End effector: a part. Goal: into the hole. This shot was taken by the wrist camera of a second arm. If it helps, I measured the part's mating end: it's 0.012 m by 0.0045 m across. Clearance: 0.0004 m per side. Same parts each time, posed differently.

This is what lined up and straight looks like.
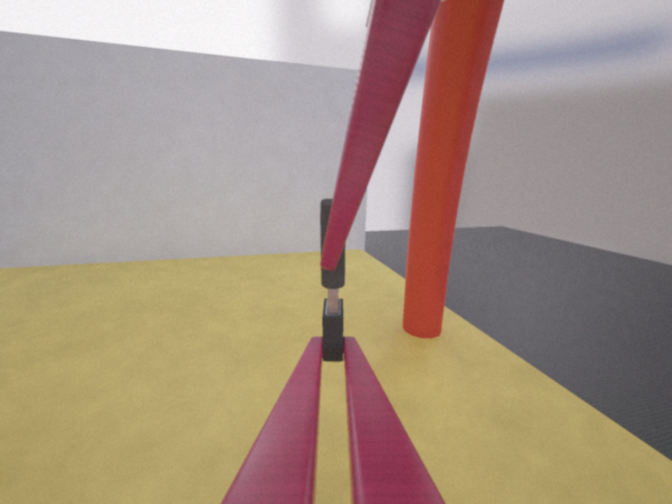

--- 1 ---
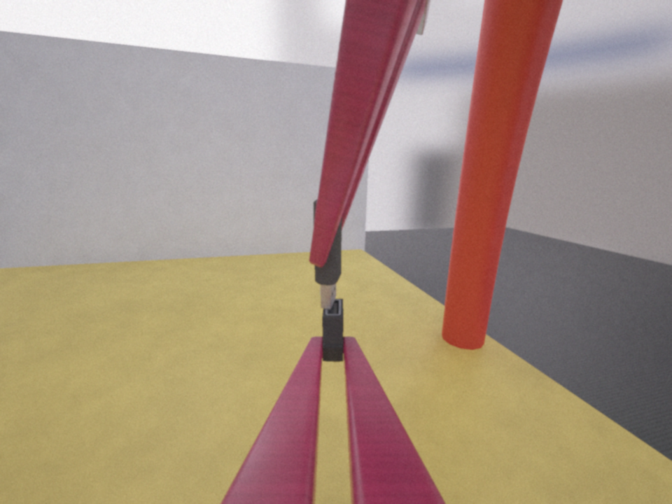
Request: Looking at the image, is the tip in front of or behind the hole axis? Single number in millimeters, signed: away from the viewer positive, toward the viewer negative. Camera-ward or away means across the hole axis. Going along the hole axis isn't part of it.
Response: 3.7

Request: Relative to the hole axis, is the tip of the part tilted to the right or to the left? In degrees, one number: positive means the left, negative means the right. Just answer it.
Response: 0.0

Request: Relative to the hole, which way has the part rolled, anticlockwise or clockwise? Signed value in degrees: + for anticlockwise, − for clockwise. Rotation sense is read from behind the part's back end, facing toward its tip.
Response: -10.7

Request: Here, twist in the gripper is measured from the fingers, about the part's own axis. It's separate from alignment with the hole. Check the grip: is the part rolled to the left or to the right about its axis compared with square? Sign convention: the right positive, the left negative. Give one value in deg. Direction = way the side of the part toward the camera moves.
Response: 0.0
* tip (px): x=328, y=302
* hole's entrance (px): x=333, y=306

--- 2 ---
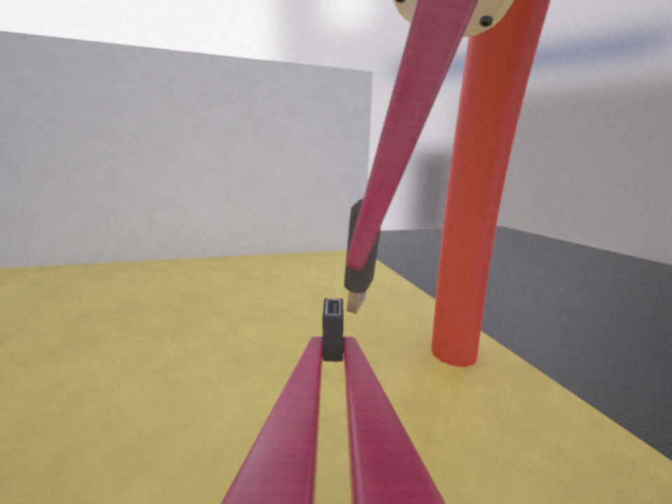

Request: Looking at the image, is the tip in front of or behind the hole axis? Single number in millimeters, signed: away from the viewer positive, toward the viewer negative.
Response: -0.2

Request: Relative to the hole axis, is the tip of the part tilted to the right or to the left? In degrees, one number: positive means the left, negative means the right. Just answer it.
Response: 3.5

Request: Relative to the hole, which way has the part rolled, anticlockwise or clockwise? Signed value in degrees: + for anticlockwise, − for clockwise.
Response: -22.2

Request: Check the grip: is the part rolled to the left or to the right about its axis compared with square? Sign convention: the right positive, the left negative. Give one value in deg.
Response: -15.6
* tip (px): x=356, y=304
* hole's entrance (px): x=333, y=306

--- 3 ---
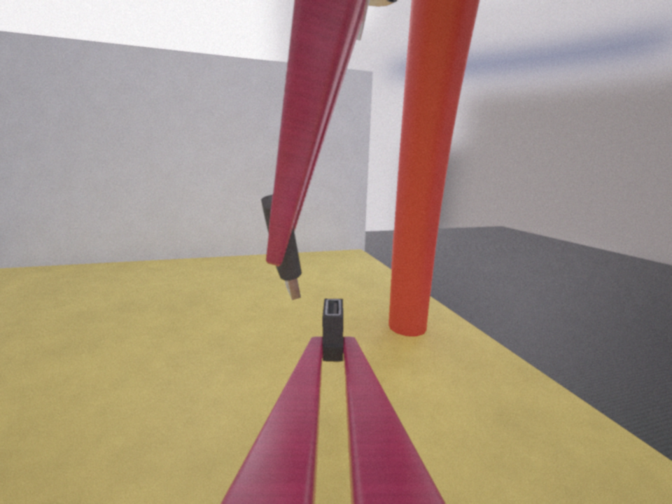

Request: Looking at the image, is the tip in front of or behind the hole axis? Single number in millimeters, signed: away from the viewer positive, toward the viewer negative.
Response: 12.8

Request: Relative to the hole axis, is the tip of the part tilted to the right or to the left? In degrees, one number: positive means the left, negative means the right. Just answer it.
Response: -6.3

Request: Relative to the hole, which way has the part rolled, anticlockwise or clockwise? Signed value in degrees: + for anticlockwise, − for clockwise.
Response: 21.2

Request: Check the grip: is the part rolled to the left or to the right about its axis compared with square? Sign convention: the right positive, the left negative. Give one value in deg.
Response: 20.7
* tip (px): x=293, y=292
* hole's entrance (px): x=333, y=306

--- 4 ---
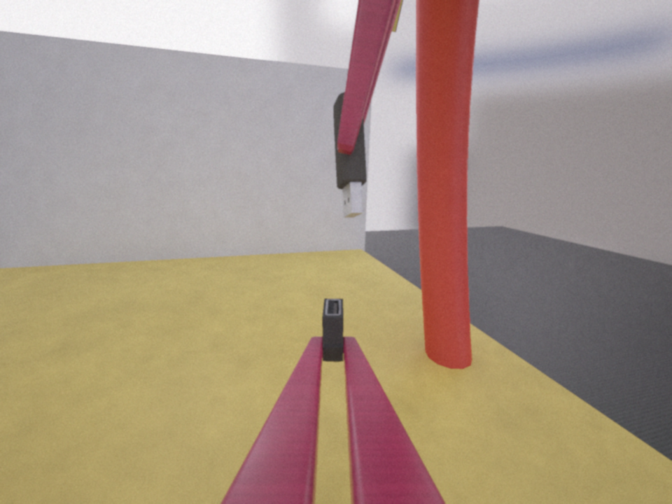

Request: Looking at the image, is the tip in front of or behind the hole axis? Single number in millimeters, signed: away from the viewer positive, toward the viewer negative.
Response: 1.3

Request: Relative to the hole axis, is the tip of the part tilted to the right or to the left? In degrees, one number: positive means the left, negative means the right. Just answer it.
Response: -3.4

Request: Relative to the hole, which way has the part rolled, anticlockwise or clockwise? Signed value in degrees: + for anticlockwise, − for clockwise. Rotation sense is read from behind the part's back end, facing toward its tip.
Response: 14.9

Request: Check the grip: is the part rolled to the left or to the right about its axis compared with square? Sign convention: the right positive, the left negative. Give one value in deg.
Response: 14.9
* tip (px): x=352, y=215
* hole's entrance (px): x=333, y=306

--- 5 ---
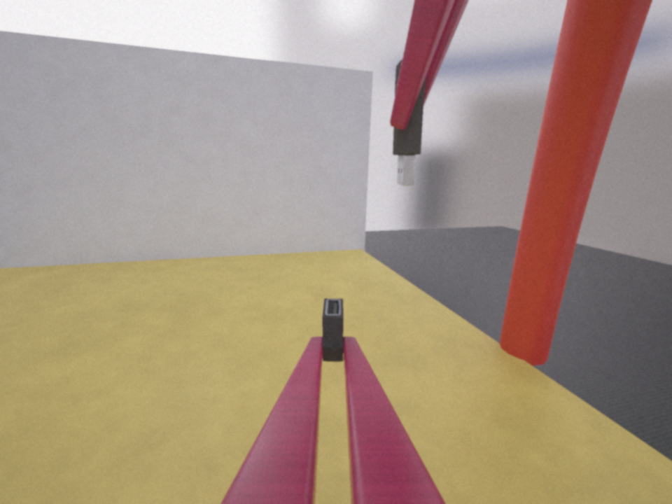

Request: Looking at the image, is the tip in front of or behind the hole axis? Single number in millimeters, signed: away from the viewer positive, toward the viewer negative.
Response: 18.6

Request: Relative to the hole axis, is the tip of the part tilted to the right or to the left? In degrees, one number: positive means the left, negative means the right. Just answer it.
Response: -1.4

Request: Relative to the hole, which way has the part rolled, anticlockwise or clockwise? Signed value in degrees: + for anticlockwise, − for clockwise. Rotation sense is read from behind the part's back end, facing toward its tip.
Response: 2.0

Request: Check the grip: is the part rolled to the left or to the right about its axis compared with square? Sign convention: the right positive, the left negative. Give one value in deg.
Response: 22.4
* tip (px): x=404, y=184
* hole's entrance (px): x=333, y=306

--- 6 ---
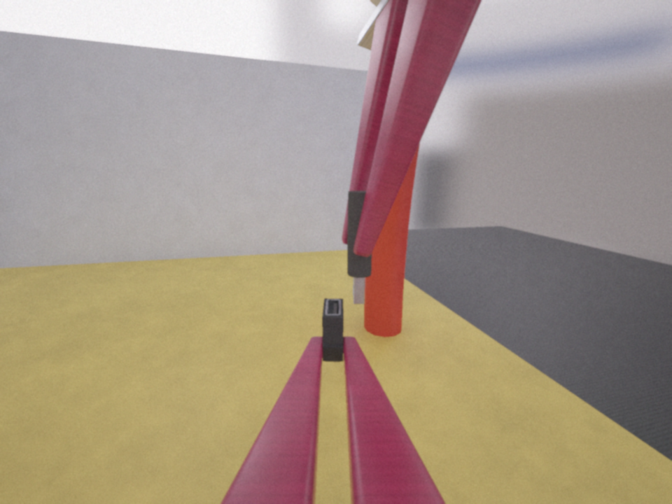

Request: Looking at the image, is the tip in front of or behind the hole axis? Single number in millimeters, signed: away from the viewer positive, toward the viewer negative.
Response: 1.0

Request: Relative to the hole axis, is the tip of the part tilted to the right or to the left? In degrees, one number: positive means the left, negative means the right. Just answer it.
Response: -0.3

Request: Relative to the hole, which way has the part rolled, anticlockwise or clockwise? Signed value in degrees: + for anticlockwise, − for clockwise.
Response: -0.5

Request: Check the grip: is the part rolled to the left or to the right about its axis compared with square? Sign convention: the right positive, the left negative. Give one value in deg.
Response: -13.2
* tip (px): x=358, y=299
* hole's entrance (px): x=333, y=306

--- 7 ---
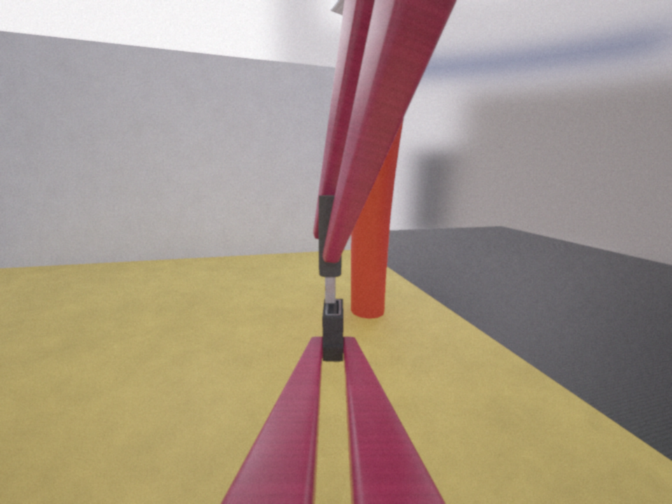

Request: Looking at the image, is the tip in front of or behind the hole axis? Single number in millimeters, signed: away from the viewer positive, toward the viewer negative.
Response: 5.7

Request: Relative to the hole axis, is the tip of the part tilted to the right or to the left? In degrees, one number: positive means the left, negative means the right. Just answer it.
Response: 0.3

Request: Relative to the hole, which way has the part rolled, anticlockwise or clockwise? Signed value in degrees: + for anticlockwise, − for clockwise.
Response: 3.4

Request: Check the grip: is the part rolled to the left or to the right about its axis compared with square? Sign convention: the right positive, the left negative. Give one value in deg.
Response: -10.9
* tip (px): x=329, y=298
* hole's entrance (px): x=333, y=306
